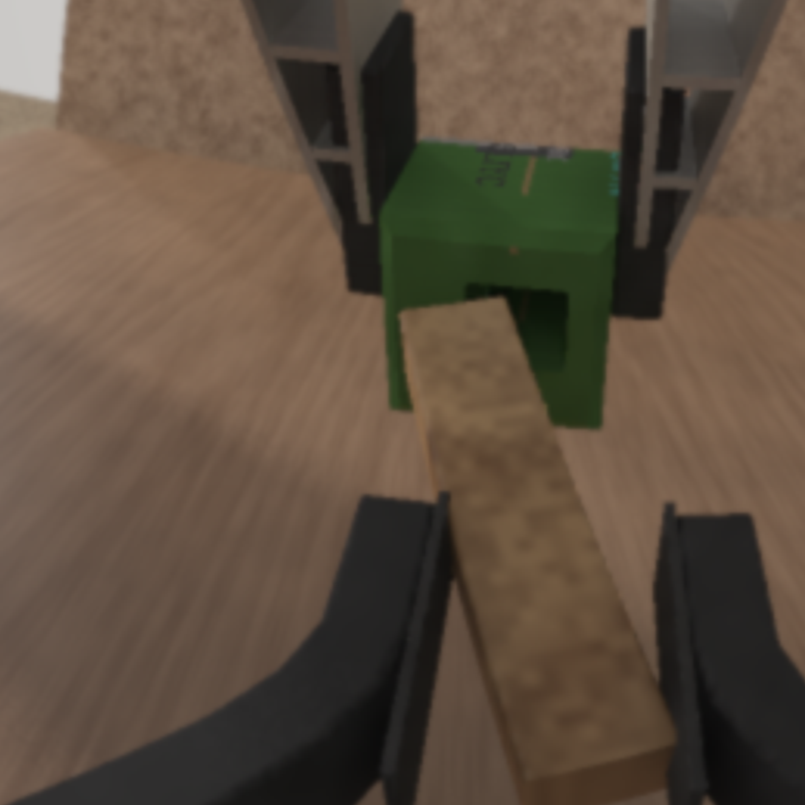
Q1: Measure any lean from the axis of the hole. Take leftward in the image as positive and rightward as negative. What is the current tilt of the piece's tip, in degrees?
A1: 21°
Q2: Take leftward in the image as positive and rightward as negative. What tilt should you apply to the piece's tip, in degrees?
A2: -21°
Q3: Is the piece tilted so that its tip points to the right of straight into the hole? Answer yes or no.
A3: no
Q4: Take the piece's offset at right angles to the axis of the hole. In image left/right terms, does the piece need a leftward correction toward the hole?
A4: No
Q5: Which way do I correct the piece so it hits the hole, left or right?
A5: right
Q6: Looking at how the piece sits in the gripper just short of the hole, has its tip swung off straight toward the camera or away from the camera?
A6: Its tip has swung 5° toward the camera.
